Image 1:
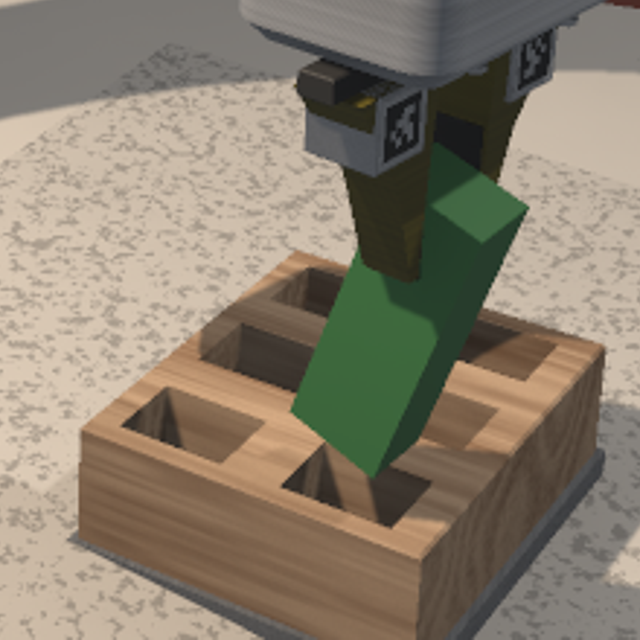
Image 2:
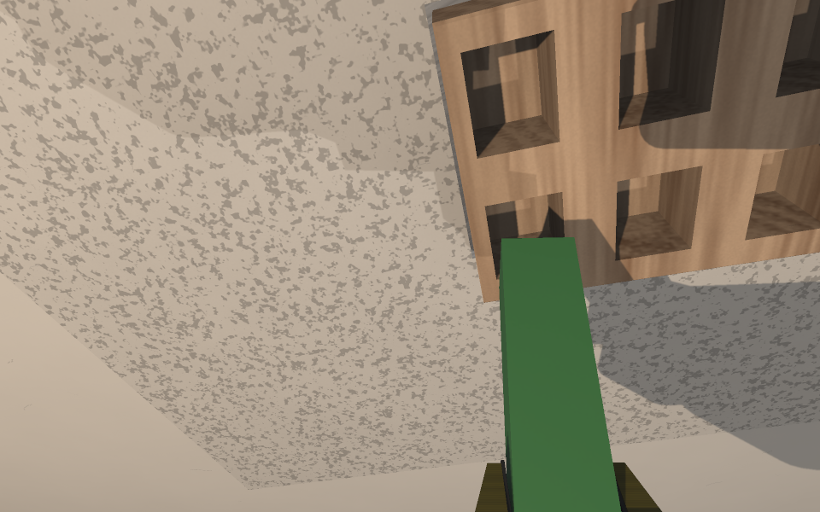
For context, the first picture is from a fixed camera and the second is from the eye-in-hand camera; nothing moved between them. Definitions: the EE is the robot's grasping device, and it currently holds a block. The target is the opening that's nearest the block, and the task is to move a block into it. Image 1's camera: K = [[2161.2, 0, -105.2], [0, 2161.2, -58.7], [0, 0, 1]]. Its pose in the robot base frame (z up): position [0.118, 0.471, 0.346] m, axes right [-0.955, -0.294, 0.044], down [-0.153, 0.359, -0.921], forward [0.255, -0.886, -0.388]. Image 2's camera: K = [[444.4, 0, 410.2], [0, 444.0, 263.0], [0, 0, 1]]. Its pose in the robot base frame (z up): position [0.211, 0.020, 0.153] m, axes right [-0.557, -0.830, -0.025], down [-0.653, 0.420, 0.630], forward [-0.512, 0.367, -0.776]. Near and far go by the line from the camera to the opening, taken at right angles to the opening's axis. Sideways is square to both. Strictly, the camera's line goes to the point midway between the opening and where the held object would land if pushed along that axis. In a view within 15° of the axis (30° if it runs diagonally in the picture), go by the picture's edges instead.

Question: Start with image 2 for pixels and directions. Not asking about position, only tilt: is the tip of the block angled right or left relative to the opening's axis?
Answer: right
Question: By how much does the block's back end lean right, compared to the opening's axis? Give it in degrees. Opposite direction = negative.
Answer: -10
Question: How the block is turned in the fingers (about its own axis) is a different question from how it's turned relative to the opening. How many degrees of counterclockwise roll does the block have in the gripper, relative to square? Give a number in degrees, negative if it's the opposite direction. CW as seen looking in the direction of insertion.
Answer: 3
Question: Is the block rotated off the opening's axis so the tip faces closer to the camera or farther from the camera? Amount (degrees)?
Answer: 18° closer
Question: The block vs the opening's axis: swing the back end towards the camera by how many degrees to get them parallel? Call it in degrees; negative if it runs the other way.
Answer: 18
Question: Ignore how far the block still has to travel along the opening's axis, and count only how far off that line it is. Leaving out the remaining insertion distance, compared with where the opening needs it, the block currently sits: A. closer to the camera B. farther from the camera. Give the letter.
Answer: A
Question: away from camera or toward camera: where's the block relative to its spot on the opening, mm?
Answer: toward camera, 1.4 mm
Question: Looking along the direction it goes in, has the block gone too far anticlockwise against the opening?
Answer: No
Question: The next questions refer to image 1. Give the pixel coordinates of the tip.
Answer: [353, 426]
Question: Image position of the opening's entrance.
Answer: [356, 484]
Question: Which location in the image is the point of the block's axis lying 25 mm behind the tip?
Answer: [386, 353]
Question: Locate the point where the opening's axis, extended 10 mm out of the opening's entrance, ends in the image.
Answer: [358, 447]
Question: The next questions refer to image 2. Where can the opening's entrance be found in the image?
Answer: [527, 238]
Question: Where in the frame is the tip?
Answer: [533, 263]
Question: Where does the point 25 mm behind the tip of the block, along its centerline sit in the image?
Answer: [541, 343]
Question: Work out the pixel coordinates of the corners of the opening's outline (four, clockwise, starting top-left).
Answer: [484, 206], [562, 191], [566, 268], [496, 279]
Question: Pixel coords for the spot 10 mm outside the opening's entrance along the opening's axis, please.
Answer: [532, 256]
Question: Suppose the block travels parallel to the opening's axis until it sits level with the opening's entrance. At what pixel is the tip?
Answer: [524, 235]
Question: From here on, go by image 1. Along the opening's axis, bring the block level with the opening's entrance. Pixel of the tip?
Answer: [350, 484]
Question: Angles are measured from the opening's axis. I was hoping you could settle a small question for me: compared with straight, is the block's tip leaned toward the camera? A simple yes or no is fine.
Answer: No
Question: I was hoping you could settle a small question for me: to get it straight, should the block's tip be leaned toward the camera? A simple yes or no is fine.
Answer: Yes
